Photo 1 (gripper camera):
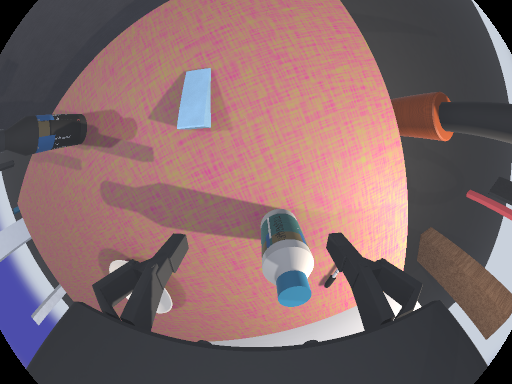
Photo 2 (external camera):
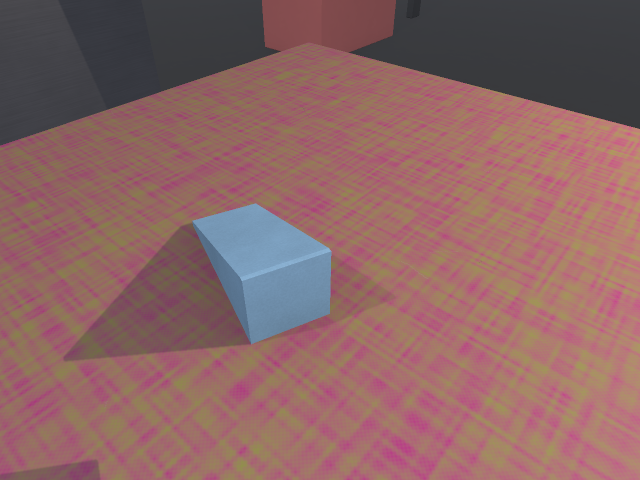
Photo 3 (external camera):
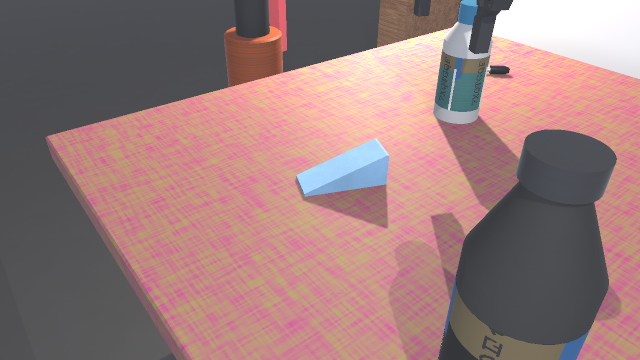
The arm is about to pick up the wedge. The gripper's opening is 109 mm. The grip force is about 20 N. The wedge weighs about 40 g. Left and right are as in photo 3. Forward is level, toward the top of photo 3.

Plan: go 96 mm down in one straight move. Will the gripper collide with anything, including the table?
No.
